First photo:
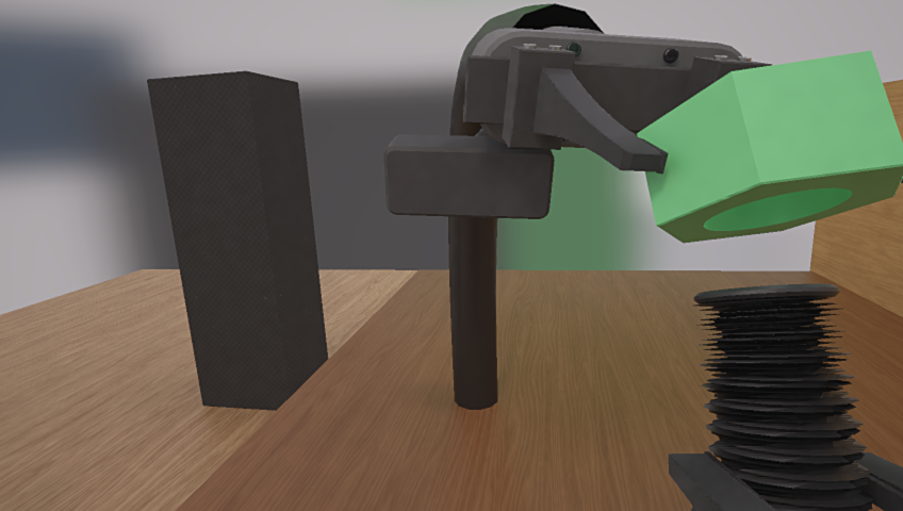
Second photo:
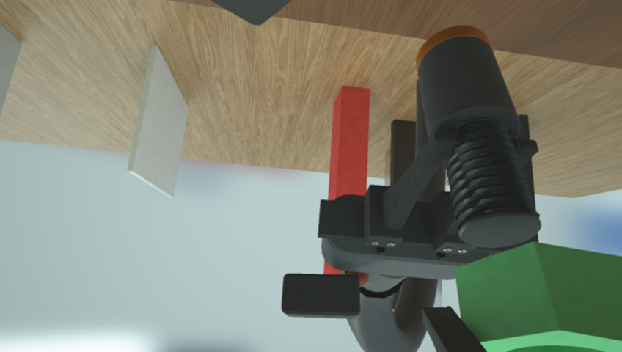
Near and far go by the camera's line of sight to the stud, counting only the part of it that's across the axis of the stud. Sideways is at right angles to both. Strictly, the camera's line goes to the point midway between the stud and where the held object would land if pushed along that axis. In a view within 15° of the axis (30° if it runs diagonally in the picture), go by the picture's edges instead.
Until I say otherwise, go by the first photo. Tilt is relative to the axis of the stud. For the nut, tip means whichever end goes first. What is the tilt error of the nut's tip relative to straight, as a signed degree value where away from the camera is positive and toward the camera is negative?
-2°
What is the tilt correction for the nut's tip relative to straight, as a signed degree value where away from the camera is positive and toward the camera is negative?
+2°
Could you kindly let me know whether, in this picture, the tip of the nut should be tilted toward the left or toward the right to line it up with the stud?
The tip should be tilted toward the left.
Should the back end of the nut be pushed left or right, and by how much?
Right, 6°
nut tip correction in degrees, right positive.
-6
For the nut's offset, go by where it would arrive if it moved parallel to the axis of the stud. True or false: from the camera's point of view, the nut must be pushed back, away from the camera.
False
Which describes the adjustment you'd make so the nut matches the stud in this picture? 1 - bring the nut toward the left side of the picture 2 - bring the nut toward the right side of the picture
1
